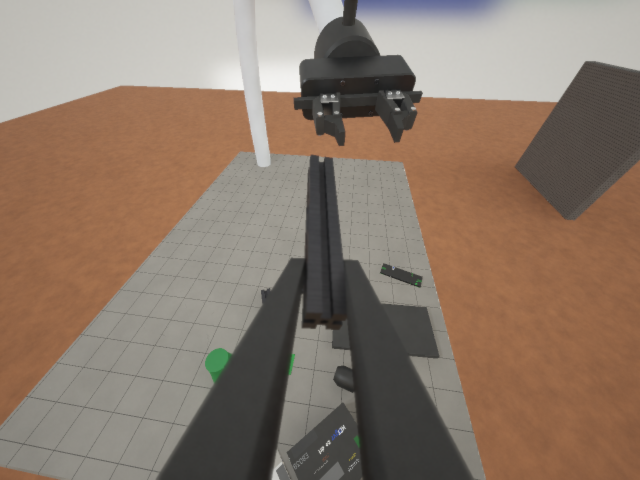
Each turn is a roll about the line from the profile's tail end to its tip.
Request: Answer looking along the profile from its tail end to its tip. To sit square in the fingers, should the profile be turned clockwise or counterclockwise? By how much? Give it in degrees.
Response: counterclockwise, 9.7°
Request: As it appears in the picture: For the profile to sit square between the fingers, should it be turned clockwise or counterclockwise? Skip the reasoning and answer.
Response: counterclockwise
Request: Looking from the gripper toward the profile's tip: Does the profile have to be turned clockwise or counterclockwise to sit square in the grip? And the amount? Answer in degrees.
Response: counterclockwise, 9.7°
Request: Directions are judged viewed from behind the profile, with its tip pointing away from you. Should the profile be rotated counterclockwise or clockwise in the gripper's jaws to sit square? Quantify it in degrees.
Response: counterclockwise, 9.7°
